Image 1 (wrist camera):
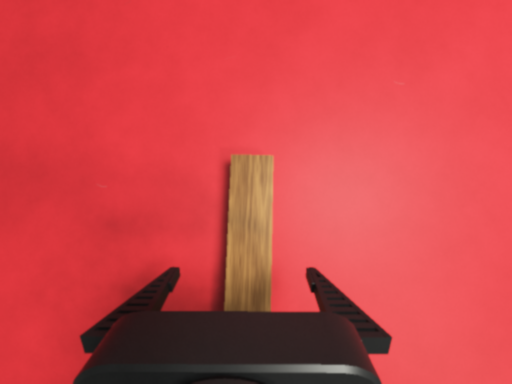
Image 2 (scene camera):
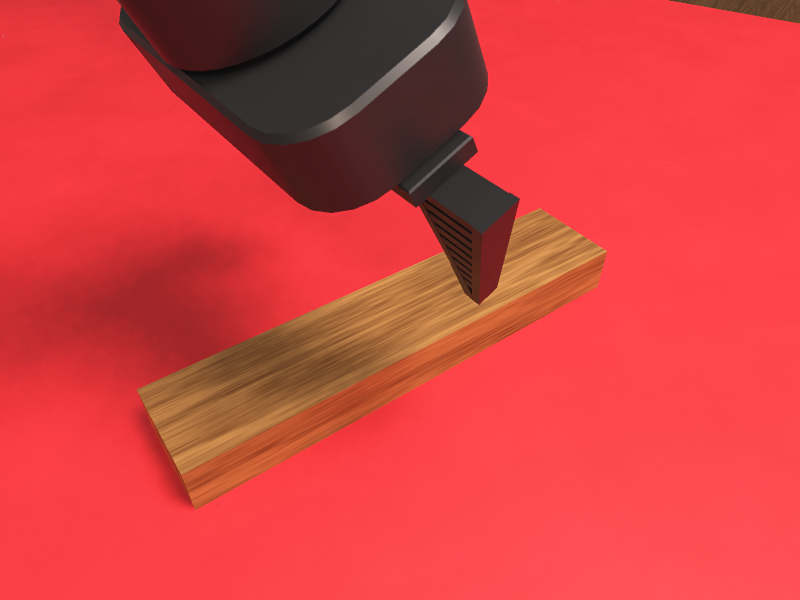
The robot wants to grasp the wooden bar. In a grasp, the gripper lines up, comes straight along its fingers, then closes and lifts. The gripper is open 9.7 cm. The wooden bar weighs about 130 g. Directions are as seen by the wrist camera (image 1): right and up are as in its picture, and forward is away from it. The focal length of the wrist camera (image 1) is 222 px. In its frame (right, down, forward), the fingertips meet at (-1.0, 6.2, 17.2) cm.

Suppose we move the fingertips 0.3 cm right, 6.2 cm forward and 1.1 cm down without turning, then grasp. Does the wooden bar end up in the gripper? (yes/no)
yes

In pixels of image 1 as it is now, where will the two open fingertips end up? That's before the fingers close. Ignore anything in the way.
(203, 261) and (295, 261)

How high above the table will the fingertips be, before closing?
0.8 cm

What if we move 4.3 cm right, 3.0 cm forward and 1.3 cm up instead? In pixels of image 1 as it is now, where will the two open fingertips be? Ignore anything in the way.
(239, 245) and (346, 245)

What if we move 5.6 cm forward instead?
(198, 251) and (293, 252)

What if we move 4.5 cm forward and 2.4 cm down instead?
(195, 279) and (295, 279)

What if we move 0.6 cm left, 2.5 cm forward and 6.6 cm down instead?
(182, 335) and (292, 335)
